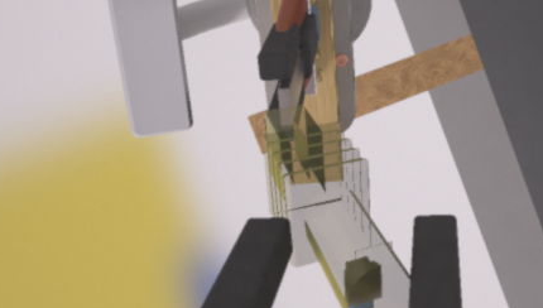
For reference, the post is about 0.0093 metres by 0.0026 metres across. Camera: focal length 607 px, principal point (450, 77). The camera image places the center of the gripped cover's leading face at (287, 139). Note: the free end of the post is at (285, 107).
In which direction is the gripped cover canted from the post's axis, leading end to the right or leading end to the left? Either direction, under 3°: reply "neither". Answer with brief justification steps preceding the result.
Leading end at (287, 139)
50 mm back along its center line: (371, 284)
If it were straight, that would be at (246, 302)
The difference has a component of 117.6 px to the right
At about 7.45 px/mm, that's 117.6 / 7.45 = 15.8 mm
Its rear end leans asin(15.8 / 50) = 18° that way, so its leading end points to the left
Final answer: Left
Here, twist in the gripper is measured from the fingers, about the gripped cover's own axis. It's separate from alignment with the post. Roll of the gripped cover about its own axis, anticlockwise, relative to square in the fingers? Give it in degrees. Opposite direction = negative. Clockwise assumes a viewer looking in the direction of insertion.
-2
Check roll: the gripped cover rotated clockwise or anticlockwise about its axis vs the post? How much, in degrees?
1° clockwise
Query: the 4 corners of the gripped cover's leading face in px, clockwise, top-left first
(264, 110), (303, 103), (308, 166), (270, 174)
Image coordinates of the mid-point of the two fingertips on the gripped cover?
(353, 233)
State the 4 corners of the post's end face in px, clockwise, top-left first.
(277, 89), (289, 88), (293, 125), (281, 126)
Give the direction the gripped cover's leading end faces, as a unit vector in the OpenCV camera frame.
[-0.46, -0.32, 0.83]
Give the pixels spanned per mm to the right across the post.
4.4
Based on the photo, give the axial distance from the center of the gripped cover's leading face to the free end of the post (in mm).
16.7
